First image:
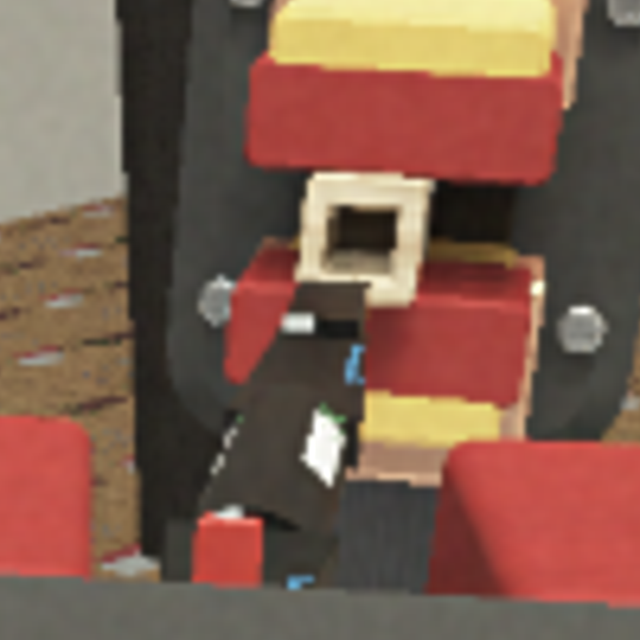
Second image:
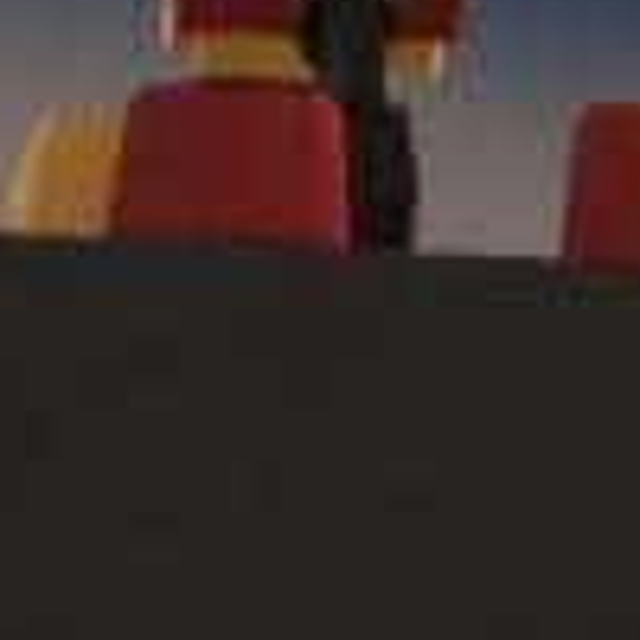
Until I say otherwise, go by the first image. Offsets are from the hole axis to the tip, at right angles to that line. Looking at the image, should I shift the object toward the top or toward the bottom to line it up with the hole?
Shift it toward the top of the image.

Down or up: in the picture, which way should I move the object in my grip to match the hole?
up
